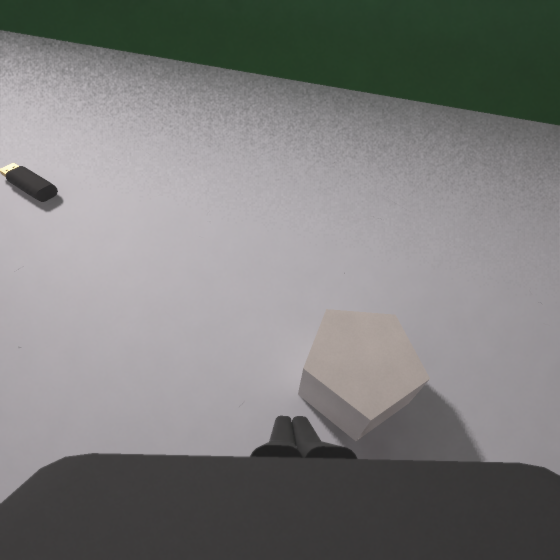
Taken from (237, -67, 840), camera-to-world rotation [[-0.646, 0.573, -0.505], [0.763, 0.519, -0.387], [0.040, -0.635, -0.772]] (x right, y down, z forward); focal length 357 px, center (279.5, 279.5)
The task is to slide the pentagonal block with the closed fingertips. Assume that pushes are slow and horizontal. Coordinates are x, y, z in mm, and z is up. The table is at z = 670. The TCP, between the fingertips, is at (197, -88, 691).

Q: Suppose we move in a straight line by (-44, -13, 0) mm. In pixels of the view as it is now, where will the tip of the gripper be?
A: (327, 339)

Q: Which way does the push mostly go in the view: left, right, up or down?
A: up

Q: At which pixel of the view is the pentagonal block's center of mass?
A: (358, 369)

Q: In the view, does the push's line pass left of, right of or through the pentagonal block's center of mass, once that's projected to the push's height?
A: Left of it

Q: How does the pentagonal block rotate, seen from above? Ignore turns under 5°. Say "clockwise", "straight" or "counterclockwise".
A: clockwise

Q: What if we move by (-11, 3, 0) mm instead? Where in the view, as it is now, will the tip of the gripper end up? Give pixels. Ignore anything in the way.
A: (312, 415)

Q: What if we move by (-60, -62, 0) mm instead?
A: (271, 269)

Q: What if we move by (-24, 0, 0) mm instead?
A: (326, 388)

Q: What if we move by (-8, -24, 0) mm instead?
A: (260, 380)
